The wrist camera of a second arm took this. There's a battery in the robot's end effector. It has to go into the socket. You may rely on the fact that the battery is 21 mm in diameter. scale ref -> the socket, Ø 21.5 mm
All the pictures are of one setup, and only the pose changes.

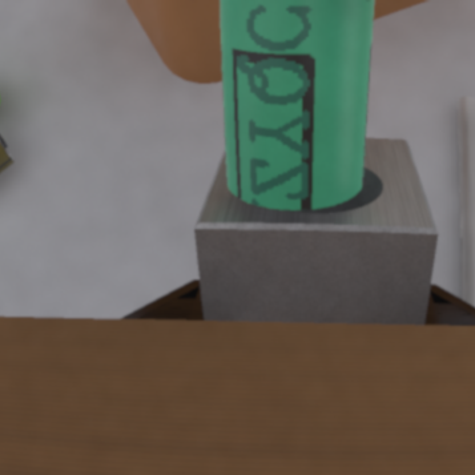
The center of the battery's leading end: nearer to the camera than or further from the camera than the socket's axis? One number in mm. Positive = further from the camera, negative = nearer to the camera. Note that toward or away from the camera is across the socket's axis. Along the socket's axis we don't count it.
-3

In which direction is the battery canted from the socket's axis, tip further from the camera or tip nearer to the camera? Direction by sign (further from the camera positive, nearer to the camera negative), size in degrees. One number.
0.0

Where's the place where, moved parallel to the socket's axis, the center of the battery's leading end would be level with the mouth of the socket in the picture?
(295,191)

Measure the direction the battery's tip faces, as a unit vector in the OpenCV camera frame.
[-0.04, 0.79, 0.61]

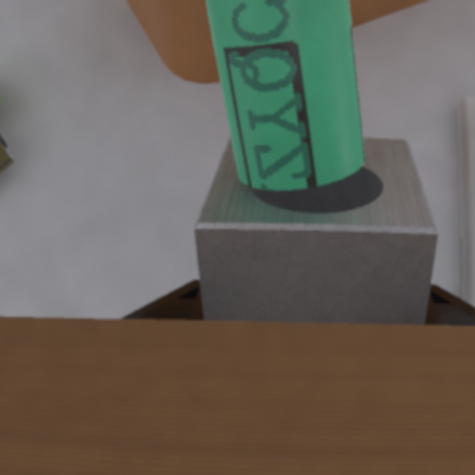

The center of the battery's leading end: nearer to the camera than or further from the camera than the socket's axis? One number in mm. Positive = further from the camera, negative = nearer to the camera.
3

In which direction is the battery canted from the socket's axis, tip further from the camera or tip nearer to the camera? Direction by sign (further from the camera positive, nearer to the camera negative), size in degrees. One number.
-2.6

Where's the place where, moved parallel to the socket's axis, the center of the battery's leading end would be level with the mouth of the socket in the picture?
(301,175)

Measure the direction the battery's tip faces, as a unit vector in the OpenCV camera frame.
[0.11, 0.81, 0.58]

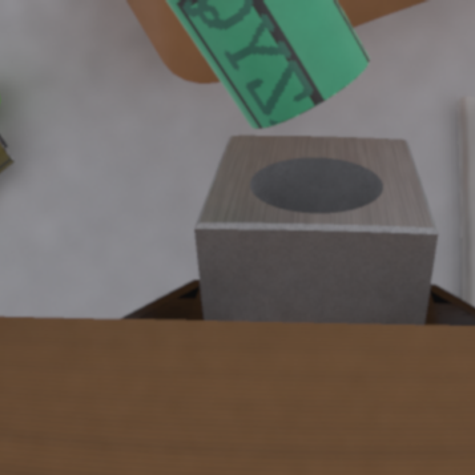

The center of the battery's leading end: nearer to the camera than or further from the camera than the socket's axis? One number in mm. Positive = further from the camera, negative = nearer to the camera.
2

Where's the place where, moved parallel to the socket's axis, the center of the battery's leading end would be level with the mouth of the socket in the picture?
(308,178)

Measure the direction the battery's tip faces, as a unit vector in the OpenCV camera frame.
[0.48, 0.69, 0.54]

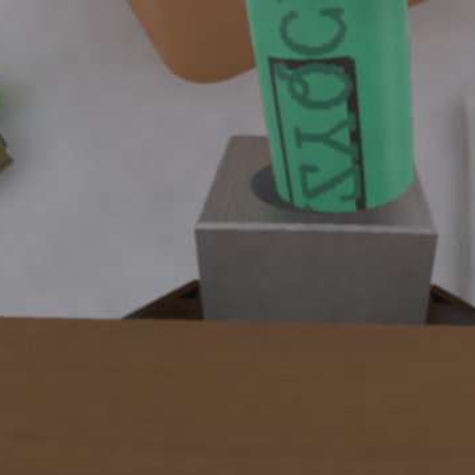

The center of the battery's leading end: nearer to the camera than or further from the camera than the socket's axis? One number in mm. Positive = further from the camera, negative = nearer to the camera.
-4

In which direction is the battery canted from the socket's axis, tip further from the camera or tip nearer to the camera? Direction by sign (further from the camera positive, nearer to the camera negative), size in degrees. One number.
4.1

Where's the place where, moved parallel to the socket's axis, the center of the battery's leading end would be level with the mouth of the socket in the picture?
(343,195)

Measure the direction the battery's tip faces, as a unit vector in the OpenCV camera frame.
[0.09, 0.74, 0.66]

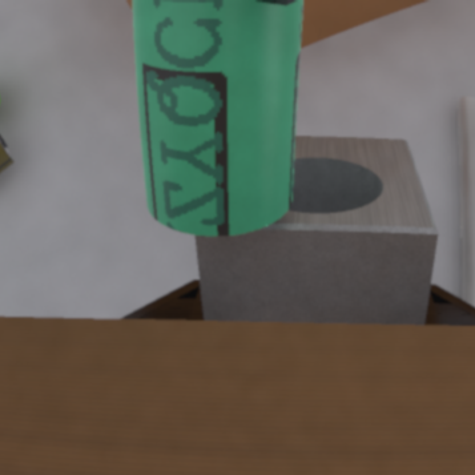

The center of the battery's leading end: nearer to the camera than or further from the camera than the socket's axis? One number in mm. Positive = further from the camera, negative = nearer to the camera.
-10

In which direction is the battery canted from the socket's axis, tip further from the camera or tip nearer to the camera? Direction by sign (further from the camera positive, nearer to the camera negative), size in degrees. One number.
3.2

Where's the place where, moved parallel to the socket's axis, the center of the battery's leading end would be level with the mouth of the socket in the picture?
(220,213)

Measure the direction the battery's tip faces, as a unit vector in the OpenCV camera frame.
[-0.08, 0.76, 0.65]

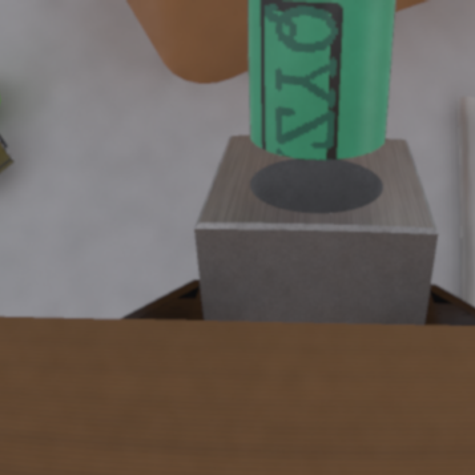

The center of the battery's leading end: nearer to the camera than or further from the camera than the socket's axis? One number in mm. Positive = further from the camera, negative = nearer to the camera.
0

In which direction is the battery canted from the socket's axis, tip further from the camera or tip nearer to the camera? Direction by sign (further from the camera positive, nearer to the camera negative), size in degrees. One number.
0.0

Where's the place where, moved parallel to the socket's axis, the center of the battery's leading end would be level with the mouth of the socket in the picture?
(316,182)

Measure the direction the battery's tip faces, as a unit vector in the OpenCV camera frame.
[-0.04, 0.79, 0.61]

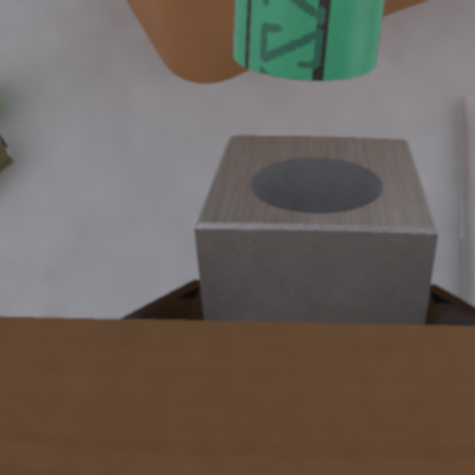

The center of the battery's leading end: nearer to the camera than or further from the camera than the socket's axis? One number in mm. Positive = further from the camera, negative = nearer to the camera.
0

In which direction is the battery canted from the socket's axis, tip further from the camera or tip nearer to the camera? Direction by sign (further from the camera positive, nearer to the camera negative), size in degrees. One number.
4.7

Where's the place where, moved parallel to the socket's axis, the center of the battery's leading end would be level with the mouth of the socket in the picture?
(302,182)

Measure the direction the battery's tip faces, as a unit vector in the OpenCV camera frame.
[-0.10, 0.74, 0.67]

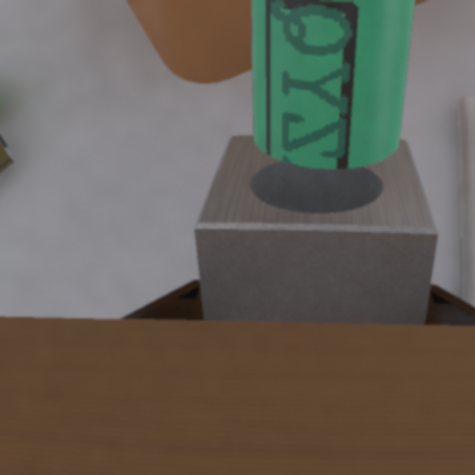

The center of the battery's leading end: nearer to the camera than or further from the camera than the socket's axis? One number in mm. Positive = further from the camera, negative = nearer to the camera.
-6

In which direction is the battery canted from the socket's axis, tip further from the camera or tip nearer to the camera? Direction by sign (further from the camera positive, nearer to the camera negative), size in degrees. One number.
5.0

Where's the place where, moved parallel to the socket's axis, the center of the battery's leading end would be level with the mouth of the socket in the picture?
(324,200)

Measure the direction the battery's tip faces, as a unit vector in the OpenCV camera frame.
[-0.05, 0.73, 0.68]
